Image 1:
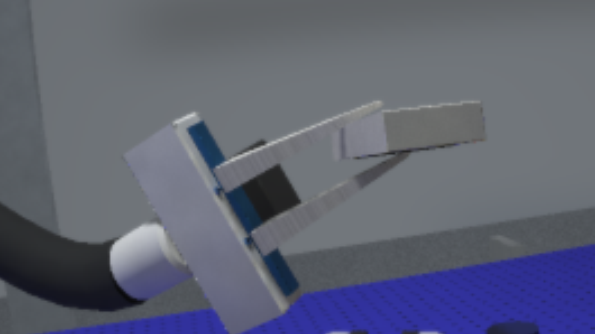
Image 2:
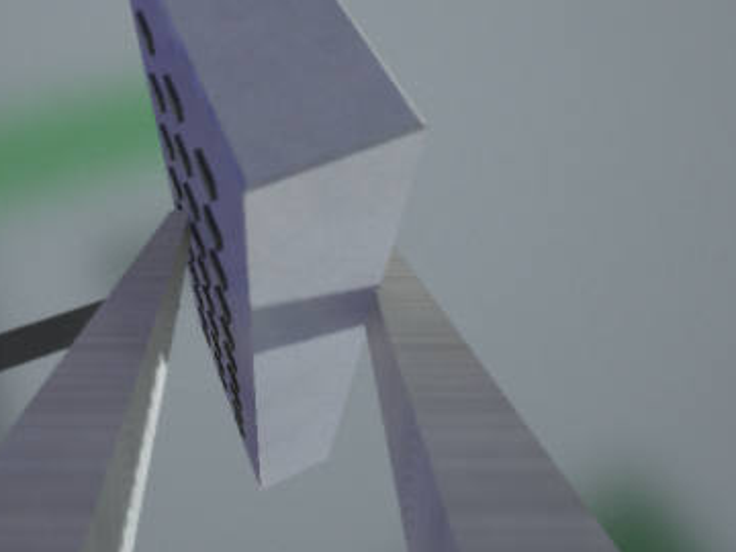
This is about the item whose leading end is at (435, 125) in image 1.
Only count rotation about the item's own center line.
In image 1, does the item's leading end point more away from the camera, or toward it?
toward

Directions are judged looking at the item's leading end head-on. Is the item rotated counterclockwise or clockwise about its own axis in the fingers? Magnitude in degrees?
23 deg clockwise

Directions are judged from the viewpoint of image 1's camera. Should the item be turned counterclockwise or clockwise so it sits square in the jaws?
counterclockwise

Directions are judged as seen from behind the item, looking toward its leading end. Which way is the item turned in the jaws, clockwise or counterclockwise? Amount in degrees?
23 deg counterclockwise

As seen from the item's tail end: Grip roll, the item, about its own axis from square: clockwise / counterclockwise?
counterclockwise
